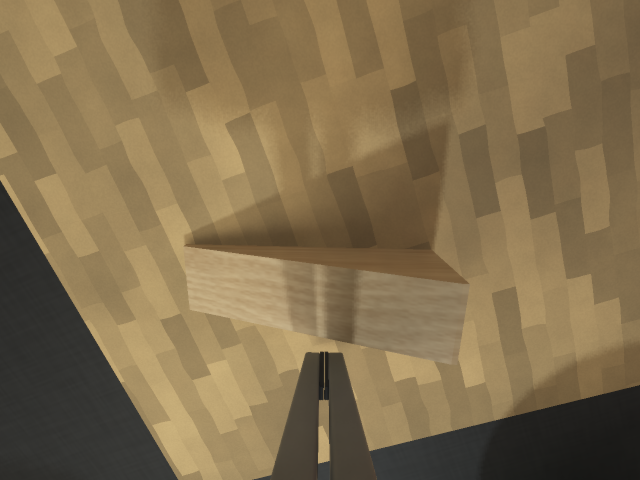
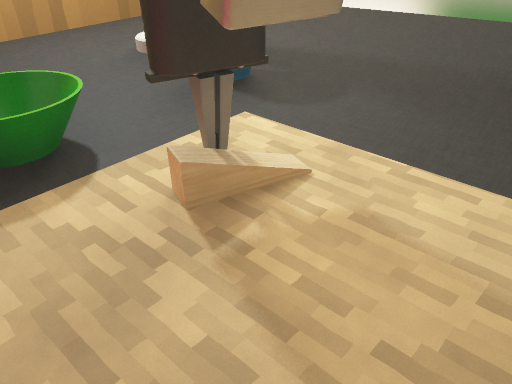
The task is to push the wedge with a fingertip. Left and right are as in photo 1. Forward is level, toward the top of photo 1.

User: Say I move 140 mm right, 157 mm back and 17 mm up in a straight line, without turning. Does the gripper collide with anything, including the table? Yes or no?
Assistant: Yes
